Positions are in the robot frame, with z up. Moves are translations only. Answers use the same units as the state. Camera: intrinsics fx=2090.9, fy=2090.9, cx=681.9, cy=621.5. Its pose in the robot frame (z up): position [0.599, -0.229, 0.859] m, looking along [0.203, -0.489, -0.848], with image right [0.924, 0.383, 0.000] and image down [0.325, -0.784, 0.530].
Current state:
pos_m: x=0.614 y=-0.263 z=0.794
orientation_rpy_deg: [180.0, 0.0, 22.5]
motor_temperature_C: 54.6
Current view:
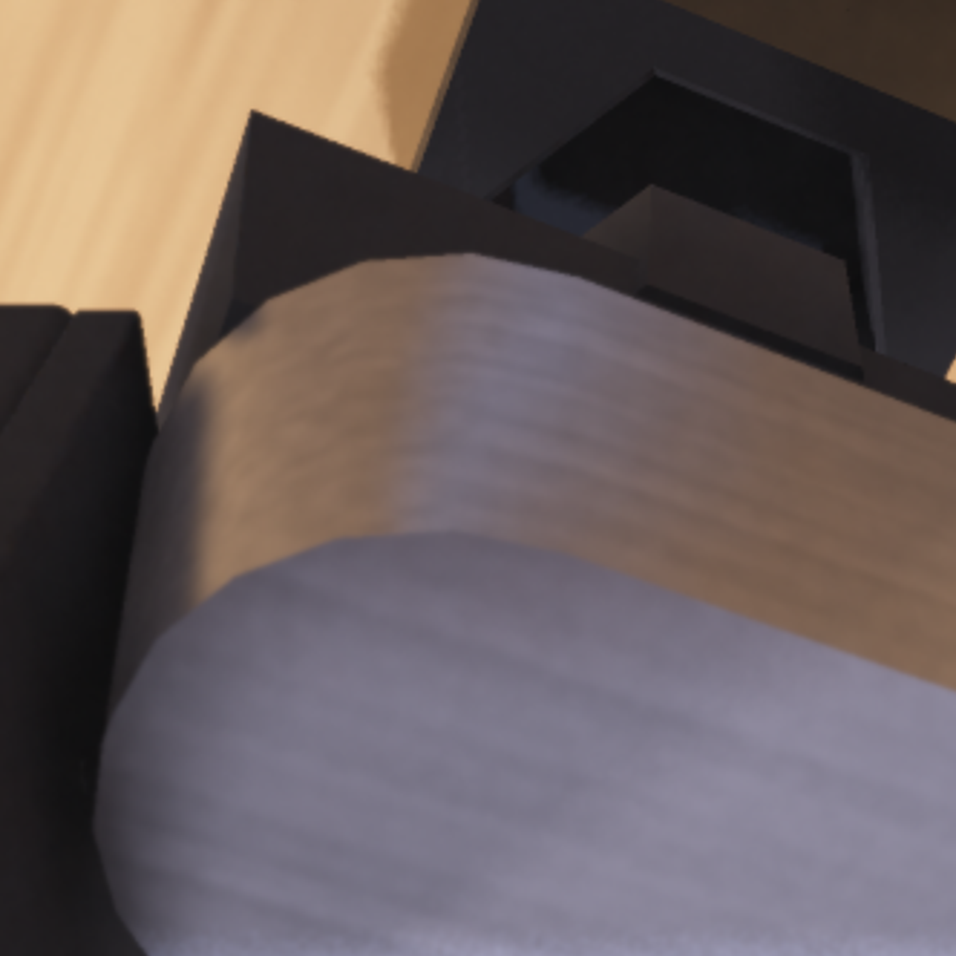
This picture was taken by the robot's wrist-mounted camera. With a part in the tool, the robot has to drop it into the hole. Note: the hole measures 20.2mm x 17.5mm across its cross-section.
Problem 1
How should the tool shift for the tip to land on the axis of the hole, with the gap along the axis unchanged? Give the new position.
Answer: x=0.614 y=-0.263 z=0.794

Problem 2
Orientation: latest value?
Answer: [180.0, 0.0, 22.5]
